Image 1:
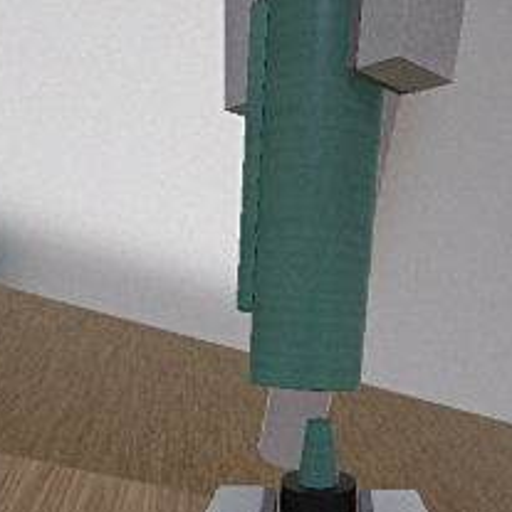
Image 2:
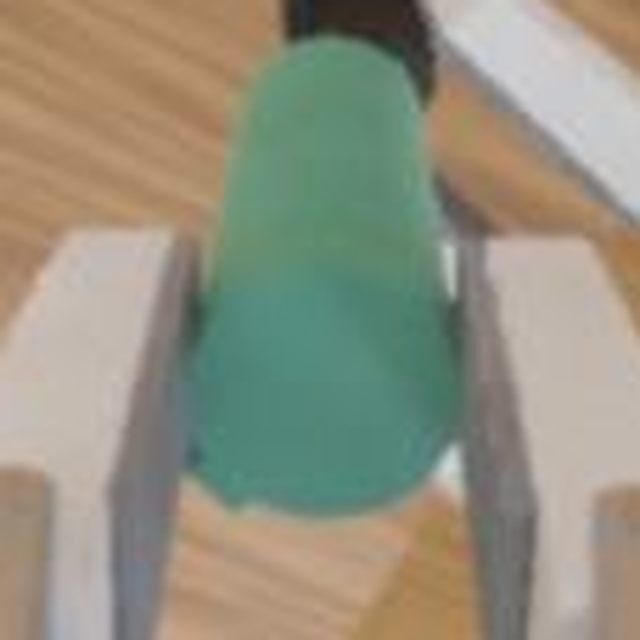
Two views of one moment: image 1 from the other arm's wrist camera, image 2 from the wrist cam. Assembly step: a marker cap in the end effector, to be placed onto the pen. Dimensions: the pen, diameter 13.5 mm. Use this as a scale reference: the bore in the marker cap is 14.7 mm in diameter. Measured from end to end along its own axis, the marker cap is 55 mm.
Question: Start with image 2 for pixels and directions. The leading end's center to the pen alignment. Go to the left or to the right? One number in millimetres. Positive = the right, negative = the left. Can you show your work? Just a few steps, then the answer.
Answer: Leading end at (329, 127), pen at (389, 129)
Gap along the axis ≈ 4.0 mm
Pushed straight on, it lands at (326, 108)
Its miss has a component of 57.6 px to the left
Scale that way ≈ 10.06 px/mm
Offset = 57.6 / 10.06 = 5.7 mm
=> 5.7

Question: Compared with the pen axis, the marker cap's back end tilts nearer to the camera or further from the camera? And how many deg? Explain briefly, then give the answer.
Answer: Leading end at (329, 127)
50 mm back along its center line: (324, 363)
If it were straight, that would be at (381, 455)
The difference has a component of 94.2 px nearer to the camera
At about 11.55 px/mm, that's 94.2 / 11.55 = 8.2 mm
Its back end leans asin(8.2 / 50) = 9° that way, so its leading end points further from the camera
=> 9° nearer

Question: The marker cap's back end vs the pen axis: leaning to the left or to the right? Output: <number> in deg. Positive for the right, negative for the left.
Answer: -3

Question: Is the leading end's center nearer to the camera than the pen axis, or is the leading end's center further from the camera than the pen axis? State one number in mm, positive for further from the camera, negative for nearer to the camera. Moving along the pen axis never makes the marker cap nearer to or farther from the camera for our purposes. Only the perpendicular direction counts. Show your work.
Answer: Image 2: leading end at (329, 127), pen at (389, 129)
Image 1: leading end at (304, 386), pen at (319, 421)
Let g be the gap along the axis, d the offset away from image 2's camera, and s the offset to the right in image 2
s ≈ -5.7 mm
In image 2 it looks -1.5 mm out along the axis: 0.47 g + 0.88 d + 0.03 s = -1.5
In image 1 it looks 5.6 mm out along the axis: 0.96 g - 0.23 d - 0.15 s = 5.6
Solving: g = 4.1 mm, d = -3.7 mm
=> -3.7

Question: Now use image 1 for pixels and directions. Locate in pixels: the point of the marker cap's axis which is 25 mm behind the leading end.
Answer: (315, 224)

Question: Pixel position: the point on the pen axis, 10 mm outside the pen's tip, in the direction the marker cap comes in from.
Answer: (321, 357)

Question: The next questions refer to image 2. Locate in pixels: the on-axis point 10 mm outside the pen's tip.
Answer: (400, 178)

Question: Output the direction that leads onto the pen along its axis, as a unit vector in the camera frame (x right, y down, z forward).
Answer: [-0.03, -0.51, 0.86]

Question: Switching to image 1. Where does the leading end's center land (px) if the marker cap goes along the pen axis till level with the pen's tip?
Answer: (303, 410)

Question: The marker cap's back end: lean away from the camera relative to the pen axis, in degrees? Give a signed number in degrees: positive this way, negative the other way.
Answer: 9

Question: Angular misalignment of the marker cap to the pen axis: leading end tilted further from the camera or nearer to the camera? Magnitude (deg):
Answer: 9° nearer
